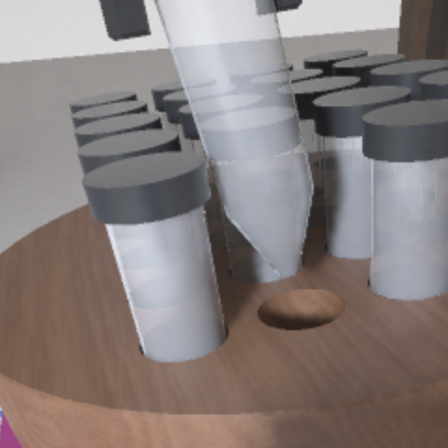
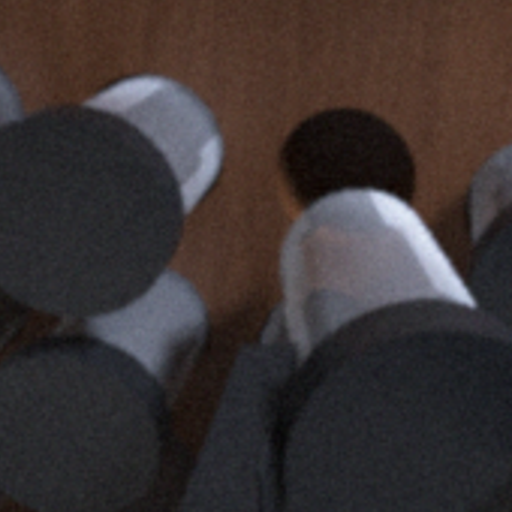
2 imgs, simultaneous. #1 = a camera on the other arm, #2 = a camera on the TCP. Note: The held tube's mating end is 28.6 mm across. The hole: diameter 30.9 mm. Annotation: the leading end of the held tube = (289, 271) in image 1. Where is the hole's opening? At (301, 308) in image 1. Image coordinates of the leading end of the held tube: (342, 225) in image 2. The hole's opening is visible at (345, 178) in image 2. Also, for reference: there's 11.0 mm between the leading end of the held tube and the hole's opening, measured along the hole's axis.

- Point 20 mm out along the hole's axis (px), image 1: (296, 252)
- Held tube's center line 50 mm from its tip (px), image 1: (245, 114)
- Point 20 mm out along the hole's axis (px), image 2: (338, 204)
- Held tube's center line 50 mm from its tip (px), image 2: (376, 315)
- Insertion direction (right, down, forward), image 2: [0.00, -0.42, 0.91]
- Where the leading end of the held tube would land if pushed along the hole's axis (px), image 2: (346, 209)
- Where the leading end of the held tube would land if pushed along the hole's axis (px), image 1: (291, 301)
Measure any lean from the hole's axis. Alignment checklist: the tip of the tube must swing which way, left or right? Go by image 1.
left
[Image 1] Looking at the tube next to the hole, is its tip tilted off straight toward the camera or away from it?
Its tip is tilted off away from the camera.
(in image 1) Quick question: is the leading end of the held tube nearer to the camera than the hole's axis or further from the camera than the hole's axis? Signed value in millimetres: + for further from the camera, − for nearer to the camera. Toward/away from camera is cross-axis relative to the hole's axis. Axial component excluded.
+6.5
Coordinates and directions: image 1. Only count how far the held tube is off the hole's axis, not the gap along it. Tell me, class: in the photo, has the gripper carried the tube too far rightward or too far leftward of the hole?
It has carried it too far leftward.
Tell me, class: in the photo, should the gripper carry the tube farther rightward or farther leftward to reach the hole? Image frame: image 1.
It should carry it farther rightward.
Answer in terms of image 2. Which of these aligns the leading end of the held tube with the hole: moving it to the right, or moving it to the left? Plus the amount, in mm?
Left, 1.8 mm
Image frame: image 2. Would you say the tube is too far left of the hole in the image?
No
